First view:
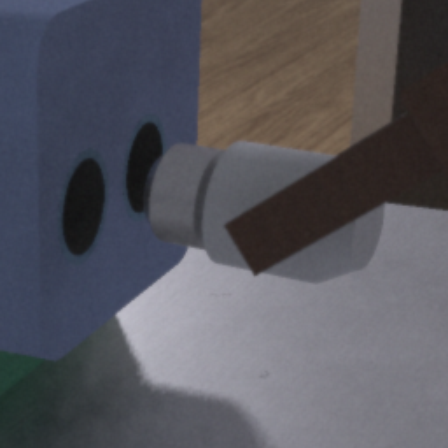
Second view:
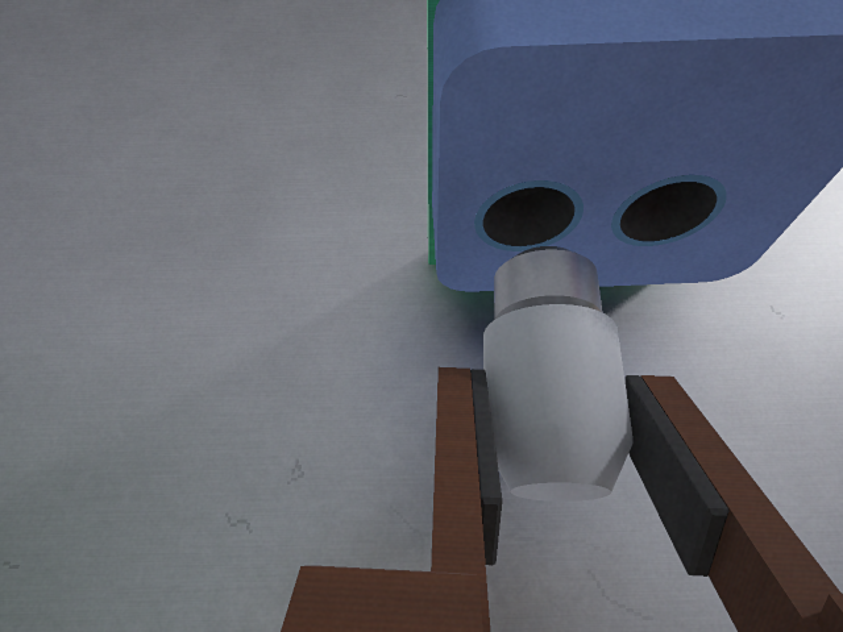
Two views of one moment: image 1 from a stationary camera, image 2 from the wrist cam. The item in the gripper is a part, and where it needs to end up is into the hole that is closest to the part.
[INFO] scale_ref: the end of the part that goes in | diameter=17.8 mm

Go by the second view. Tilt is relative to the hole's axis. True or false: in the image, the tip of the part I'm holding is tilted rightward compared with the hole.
True
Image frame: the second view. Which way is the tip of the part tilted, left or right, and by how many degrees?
Right, 5.1 degrees
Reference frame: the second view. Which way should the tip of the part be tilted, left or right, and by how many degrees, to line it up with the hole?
Left, 5.1 degrees
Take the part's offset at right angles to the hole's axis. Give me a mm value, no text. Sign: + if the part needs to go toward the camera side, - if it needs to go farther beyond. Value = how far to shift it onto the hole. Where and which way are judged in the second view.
-5.1
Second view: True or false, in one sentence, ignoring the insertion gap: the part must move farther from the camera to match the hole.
True, it must move farther from the camera.
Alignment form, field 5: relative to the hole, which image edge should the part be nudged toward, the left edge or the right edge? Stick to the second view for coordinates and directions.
Left edge
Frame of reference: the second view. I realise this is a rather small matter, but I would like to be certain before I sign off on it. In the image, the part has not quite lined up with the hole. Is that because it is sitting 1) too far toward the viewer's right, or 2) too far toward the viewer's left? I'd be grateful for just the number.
1
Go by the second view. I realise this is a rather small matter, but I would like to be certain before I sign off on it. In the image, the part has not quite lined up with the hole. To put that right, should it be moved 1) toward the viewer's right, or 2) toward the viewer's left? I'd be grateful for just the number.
2
